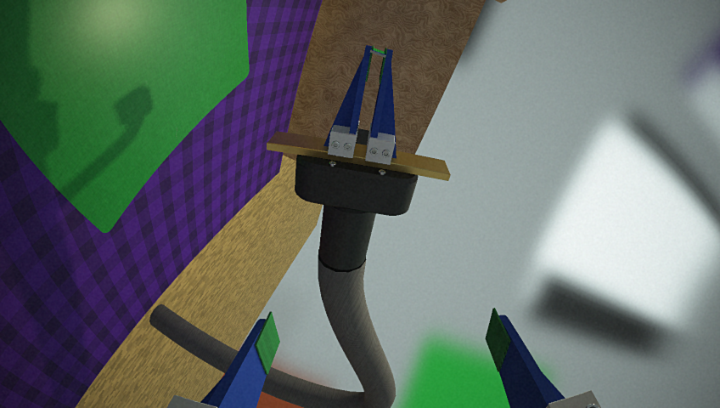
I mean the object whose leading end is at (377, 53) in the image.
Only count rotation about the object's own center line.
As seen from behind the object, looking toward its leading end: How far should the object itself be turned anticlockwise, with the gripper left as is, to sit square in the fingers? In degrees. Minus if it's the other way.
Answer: -10
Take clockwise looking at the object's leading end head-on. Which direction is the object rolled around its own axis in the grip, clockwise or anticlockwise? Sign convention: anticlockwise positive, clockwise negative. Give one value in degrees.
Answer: -10
